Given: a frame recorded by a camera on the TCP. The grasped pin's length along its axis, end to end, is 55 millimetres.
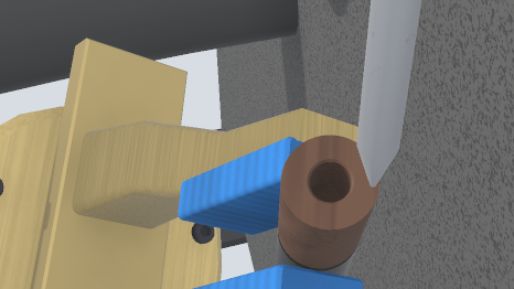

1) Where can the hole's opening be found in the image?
(330, 181)
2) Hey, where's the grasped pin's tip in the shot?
(373, 184)
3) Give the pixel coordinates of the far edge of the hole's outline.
(336, 162)
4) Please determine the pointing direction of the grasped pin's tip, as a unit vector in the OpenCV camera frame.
[-0.11, 0.73, 0.68]
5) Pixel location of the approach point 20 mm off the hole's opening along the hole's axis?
(345, 116)
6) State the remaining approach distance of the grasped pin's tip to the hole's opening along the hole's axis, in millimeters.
11.3 mm
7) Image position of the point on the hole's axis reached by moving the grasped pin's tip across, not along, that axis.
(338, 147)
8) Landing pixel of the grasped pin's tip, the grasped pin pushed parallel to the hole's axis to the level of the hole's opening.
(361, 214)
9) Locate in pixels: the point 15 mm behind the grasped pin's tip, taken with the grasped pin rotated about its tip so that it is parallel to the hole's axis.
(392, 132)
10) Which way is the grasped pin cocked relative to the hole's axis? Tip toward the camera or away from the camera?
toward
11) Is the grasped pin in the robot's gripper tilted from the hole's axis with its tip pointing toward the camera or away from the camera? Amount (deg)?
19.9° toward
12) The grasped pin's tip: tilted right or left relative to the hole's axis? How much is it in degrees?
6.9° right
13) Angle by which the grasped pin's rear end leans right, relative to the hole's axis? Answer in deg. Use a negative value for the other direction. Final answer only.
-6.9
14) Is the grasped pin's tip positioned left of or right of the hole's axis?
right
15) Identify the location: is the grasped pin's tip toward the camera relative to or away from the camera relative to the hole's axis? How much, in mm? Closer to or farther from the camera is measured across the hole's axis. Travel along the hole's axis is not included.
2.8 mm toward
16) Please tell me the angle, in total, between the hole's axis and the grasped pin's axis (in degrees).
21.0
